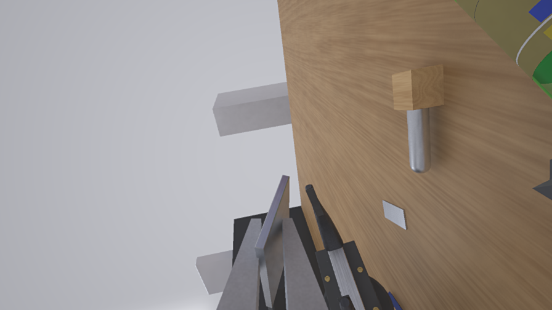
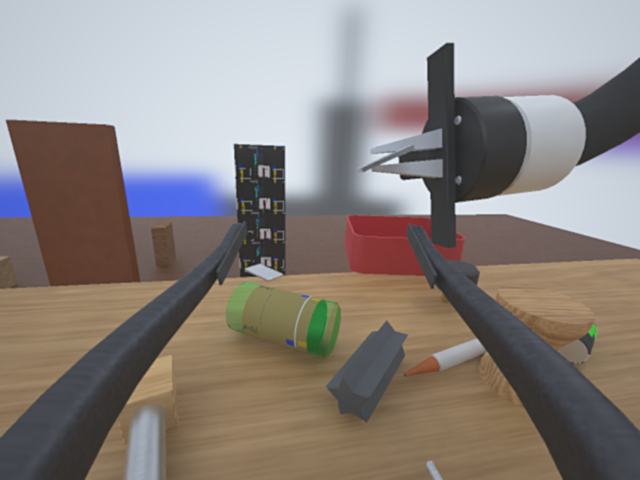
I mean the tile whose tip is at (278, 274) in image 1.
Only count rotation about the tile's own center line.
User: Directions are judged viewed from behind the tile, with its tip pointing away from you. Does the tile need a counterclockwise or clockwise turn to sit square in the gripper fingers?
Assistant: Counterclockwise
